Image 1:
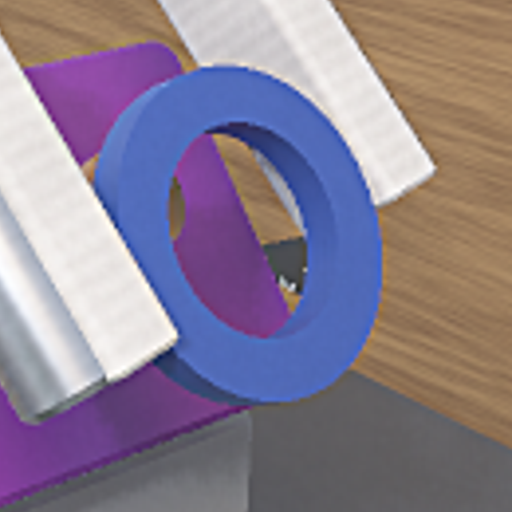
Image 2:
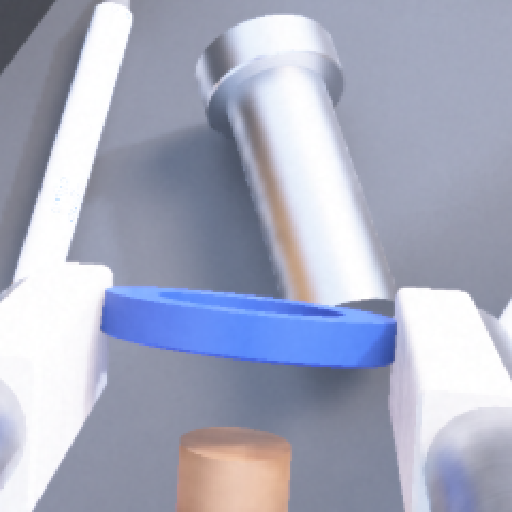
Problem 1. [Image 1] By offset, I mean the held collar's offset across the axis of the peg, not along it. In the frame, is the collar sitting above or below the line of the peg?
Below

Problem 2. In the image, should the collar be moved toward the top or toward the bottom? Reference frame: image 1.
Top

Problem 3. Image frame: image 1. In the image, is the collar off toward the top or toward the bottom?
Bottom

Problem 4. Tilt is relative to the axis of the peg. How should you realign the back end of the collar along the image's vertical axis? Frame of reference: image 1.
Tilt it up

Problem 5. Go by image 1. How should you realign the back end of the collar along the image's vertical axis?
Tilt it up
